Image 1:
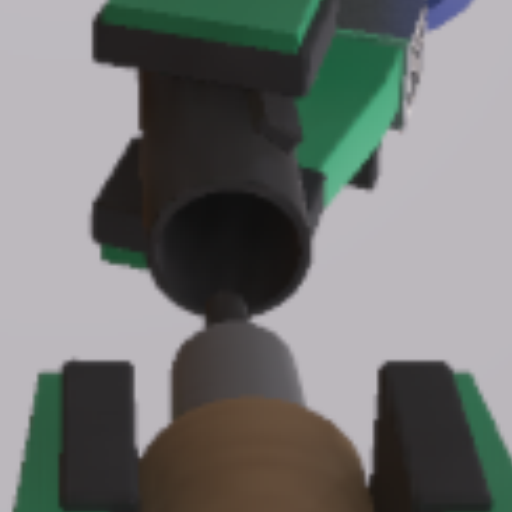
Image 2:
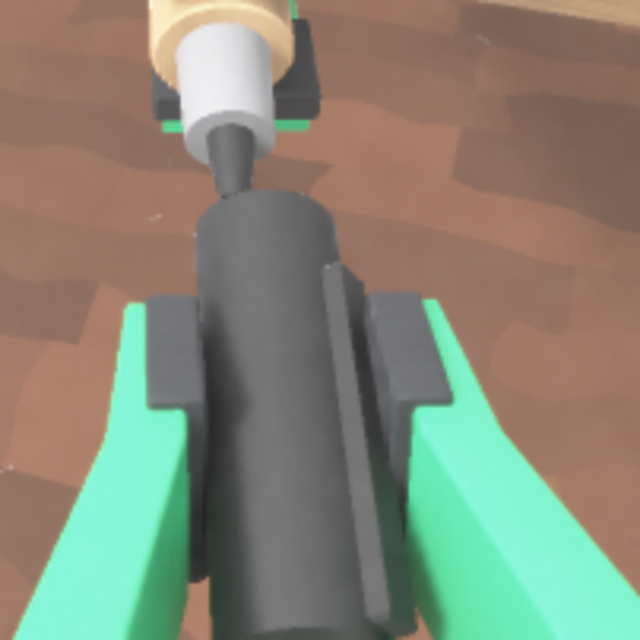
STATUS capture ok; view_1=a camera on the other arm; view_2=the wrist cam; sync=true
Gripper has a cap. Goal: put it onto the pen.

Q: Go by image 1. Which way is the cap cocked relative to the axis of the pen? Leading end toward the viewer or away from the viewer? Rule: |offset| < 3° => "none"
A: none
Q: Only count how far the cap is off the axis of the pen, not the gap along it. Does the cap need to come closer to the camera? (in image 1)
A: No.
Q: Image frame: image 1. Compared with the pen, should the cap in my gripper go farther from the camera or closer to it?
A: It should go farther from the camera.
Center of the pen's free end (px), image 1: (225, 307)
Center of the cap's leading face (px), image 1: (229, 252)
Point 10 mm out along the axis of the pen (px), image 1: (217, 251)
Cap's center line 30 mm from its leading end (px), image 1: (211, 109)
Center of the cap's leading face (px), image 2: (264, 231)
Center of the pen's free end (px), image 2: (235, 202)
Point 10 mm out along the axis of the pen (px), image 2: (240, 268)
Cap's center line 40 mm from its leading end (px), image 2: (294, 555)
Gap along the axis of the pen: 5.0 mm
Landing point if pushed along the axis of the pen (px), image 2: (261, 198)
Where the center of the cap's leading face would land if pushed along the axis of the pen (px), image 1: (233, 280)
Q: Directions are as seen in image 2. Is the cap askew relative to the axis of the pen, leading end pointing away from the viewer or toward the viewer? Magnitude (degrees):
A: Away, 0.7°
